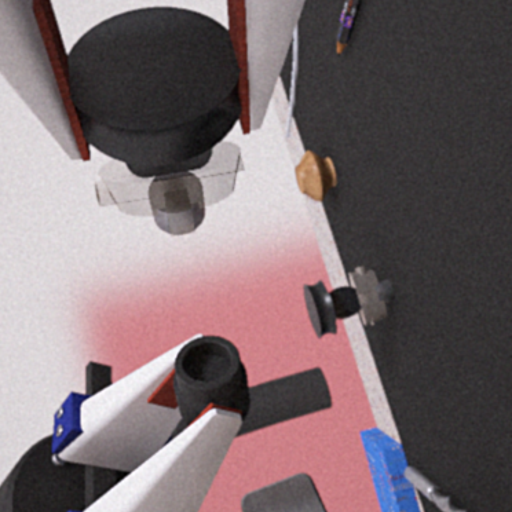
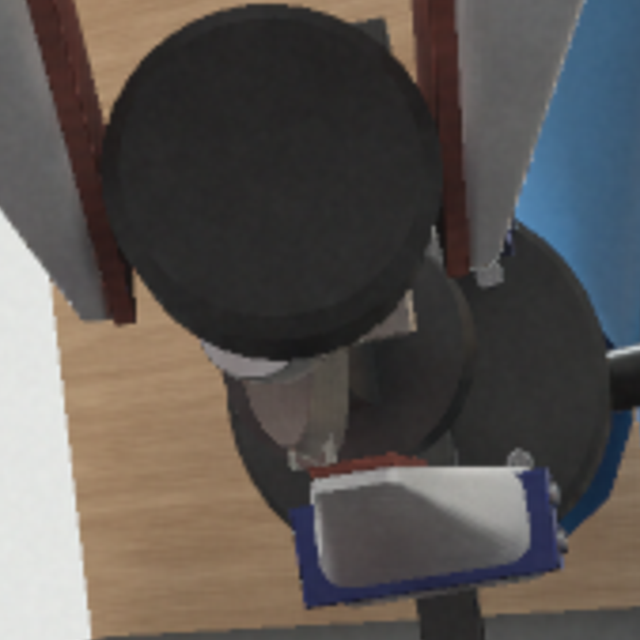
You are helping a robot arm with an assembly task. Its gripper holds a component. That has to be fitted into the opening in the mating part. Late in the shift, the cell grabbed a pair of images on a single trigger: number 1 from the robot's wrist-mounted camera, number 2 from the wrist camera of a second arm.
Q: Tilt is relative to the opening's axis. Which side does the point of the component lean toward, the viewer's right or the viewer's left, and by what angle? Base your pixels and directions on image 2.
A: The viewer's left, 15°
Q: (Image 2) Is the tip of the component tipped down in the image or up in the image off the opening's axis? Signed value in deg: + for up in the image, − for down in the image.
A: -2
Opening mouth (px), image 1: [207, 360]
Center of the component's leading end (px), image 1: [179, 214]
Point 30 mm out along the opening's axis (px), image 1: [195, 292]
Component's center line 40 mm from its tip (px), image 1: [158, 98]
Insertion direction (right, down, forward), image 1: [0.08, 0.74, 0.67]
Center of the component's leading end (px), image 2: [251, 321]
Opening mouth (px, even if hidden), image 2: [282, 231]
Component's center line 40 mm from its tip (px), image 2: [341, 347]
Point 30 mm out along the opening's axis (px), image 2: [291, 286]
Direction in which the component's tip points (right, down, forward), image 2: [-0.17, 0.02, -0.99]
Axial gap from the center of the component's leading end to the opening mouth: 54 mm
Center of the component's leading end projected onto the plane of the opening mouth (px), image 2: [221, 234]
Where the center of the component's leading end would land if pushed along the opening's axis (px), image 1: [203, 348]
